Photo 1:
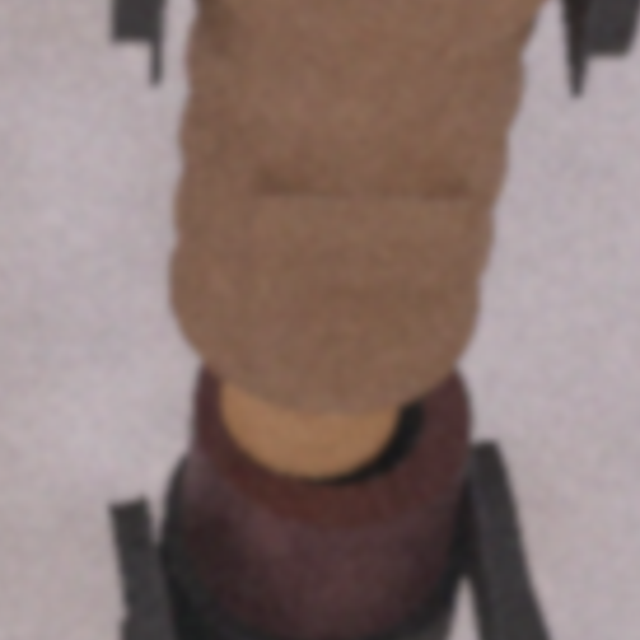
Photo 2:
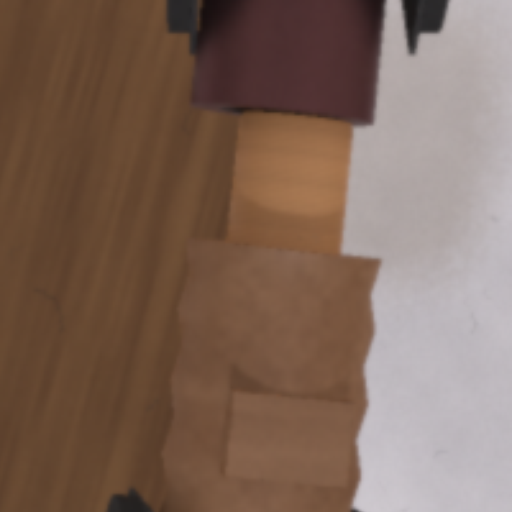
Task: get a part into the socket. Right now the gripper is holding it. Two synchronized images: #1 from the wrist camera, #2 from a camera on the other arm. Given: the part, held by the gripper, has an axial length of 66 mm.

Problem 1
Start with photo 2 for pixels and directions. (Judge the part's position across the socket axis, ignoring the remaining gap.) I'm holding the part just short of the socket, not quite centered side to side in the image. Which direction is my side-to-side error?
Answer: Rightward.
